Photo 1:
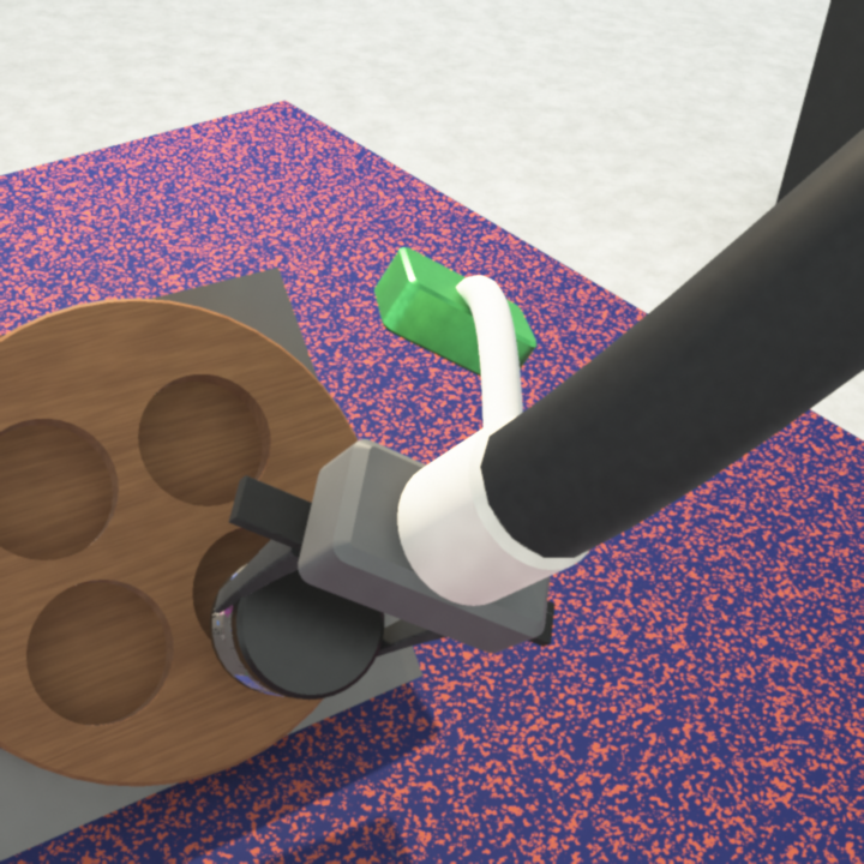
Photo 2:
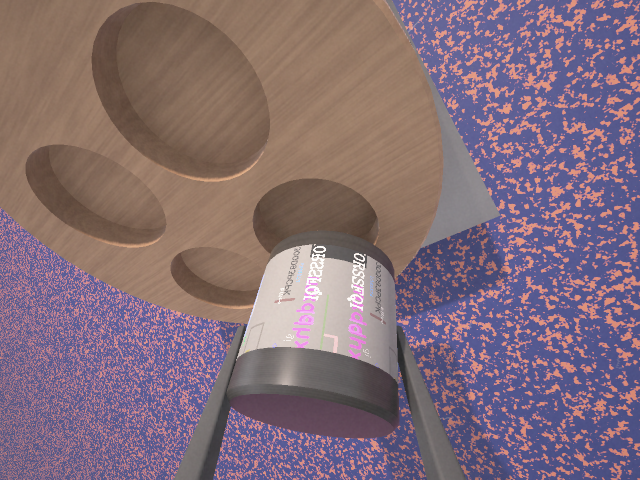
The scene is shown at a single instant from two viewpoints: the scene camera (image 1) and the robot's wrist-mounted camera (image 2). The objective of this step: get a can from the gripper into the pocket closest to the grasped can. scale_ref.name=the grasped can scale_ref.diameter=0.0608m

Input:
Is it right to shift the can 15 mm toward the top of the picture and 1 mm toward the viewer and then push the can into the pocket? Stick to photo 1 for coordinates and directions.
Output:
No. Swing the can's back end 4 deg away from the viewer, pivoting on its leading end. Then make that move, and push it straight in.
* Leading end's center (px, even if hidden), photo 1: [276, 624]
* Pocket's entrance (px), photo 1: [259, 592]
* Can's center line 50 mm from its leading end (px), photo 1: [304, 622]
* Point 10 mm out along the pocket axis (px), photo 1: [265, 591]
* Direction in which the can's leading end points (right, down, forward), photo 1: [-0.35, 0.16, 0.92]
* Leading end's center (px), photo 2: [330, 270]
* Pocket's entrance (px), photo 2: [315, 231]
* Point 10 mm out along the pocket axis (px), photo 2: [313, 246]
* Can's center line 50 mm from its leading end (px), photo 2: [315, 377]
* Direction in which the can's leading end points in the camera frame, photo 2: [0.14, -0.74, 0.66]
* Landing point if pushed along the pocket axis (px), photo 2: [331, 250]
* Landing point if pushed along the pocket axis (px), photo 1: [267, 625]

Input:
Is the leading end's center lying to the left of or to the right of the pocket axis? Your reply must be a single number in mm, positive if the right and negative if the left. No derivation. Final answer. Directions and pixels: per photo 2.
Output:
9

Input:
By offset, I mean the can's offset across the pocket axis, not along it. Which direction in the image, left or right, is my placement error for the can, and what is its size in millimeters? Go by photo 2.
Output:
Right, 9 mm

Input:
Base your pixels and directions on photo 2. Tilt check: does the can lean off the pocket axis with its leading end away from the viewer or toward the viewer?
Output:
Toward

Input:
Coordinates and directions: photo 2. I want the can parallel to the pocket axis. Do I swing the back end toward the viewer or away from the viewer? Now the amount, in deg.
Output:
Toward, 3 deg
